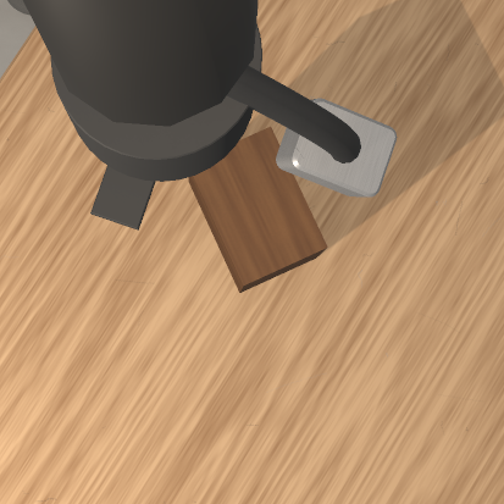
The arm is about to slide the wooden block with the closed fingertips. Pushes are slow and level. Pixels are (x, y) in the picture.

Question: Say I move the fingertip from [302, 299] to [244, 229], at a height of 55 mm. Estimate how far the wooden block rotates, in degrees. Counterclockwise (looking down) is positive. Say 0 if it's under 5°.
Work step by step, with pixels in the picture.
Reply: In the picture, it goes mostly up.
The center of mass is at [254, 213]. Projected to the push's height, it's at [255, 209].
The push's line passes left of the center of mass.
Pushing up, left of the center of mass, turns it clockwise.
Answer: -12
